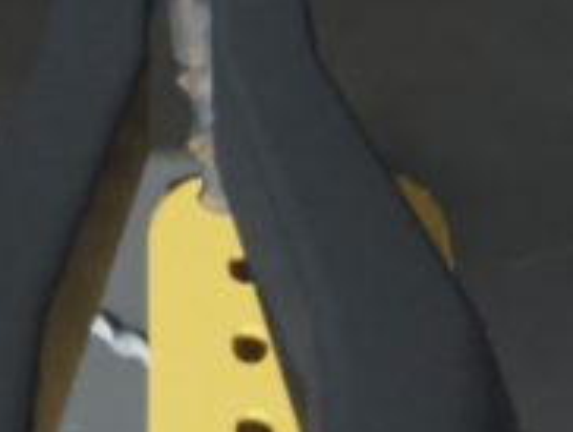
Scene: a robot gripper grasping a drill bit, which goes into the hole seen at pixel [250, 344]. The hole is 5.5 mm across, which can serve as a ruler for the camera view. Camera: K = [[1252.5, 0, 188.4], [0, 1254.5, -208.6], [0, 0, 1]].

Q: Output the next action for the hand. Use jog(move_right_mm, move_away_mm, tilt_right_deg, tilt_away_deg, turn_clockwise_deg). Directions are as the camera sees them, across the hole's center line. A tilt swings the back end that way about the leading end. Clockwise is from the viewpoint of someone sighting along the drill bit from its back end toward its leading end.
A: jog(5.1, -1.0, 4, -3, 0)
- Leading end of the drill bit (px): (215, 206)
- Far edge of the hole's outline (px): (250, 325)
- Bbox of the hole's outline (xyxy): [230, 325, 269, 364]
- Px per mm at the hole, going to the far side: 7.1
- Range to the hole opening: 19.5 cm
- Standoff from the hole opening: 37.5 mm
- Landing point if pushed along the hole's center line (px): (214, 335)
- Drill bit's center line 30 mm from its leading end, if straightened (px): (217, 66)
